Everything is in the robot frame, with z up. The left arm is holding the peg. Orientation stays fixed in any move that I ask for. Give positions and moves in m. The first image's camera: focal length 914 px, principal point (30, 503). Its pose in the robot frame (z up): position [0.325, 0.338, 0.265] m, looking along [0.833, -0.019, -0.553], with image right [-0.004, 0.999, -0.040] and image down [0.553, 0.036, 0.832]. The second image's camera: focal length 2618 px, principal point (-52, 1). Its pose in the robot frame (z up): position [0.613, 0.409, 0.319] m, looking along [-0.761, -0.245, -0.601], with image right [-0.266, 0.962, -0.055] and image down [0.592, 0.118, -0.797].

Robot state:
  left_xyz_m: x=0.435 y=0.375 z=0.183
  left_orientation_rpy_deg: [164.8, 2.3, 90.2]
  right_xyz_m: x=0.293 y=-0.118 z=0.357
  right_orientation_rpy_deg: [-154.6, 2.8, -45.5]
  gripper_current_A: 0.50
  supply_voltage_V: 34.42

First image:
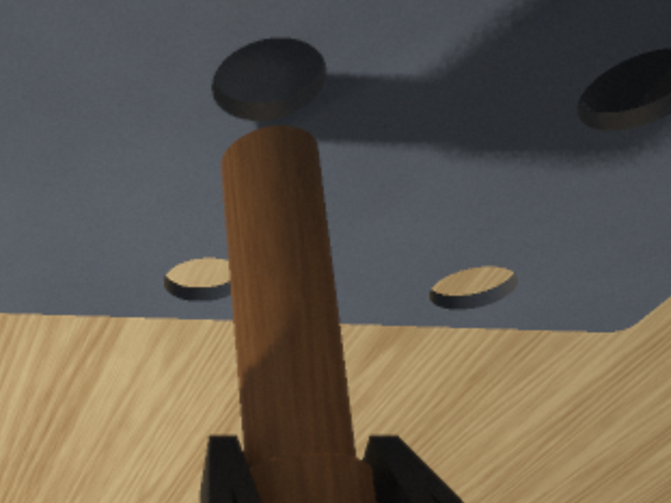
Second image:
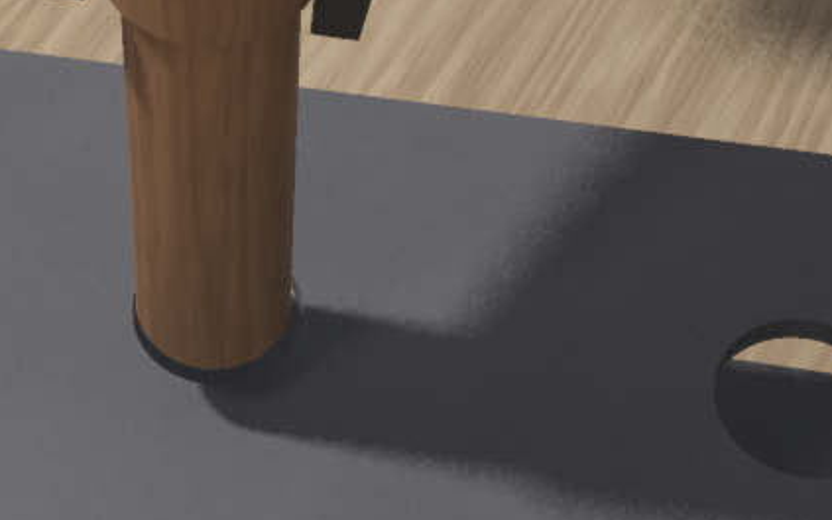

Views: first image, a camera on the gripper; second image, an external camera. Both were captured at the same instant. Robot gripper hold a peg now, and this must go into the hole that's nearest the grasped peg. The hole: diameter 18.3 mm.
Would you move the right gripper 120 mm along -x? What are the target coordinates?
x=0.173 y=-0.118 z=0.357
